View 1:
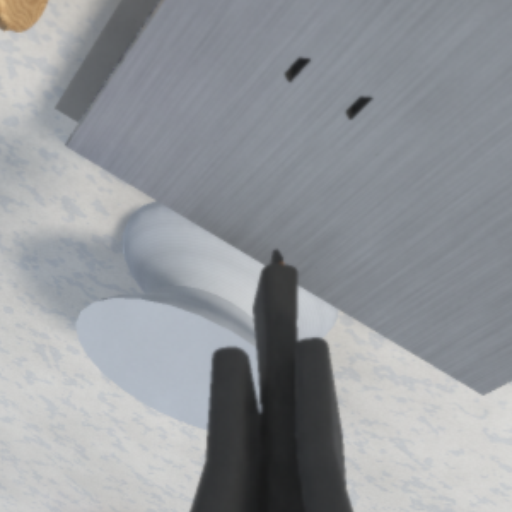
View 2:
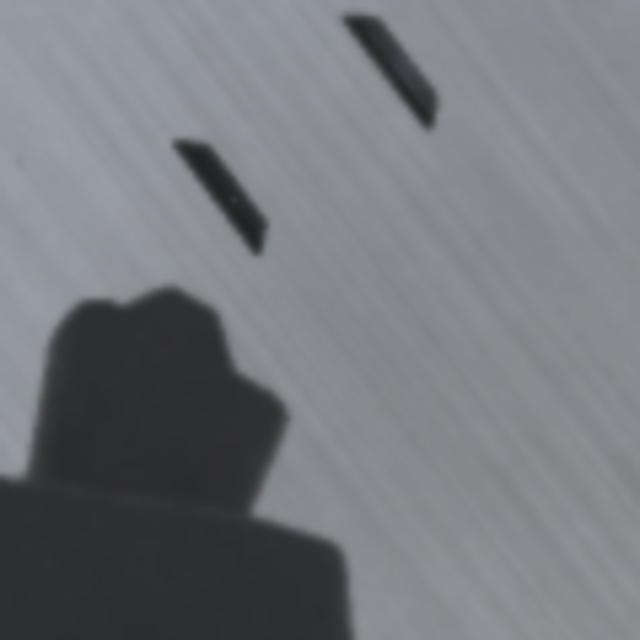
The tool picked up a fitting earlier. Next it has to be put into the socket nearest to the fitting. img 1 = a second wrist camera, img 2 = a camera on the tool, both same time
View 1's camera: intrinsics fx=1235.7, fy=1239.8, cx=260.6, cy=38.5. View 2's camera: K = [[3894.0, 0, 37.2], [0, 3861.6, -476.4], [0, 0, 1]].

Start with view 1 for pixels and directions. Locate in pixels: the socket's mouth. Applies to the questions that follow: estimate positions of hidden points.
[357, 106]
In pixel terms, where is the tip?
[273, 256]
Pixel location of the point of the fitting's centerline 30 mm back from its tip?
[281, 459]
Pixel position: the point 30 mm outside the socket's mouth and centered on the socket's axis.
[290, 272]
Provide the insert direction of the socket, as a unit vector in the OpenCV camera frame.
[0.34, -0.69, 0.63]
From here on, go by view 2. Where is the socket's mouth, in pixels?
[225, 191]
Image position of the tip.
[192, 301]
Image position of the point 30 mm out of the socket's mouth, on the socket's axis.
[108, 314]
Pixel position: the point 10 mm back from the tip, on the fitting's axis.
[149, 446]
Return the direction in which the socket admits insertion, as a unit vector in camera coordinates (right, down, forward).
[0.21, -0.01, 0.98]
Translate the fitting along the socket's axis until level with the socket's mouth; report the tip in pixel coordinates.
[297, 179]
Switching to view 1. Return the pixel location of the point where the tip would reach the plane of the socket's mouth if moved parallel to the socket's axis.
[343, 89]
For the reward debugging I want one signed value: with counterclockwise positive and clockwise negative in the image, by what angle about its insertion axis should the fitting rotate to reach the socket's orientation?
-19°
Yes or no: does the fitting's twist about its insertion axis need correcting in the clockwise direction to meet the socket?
Yes
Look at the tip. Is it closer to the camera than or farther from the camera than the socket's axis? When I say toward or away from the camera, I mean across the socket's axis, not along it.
Closer
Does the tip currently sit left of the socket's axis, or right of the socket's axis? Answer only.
Left
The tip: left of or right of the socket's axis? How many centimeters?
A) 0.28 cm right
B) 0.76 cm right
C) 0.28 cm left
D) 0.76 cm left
C
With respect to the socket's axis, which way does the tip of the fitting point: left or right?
Left
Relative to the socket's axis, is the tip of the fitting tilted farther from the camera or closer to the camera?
Farther
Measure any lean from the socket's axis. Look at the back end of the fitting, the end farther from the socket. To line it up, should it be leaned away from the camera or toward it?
Away
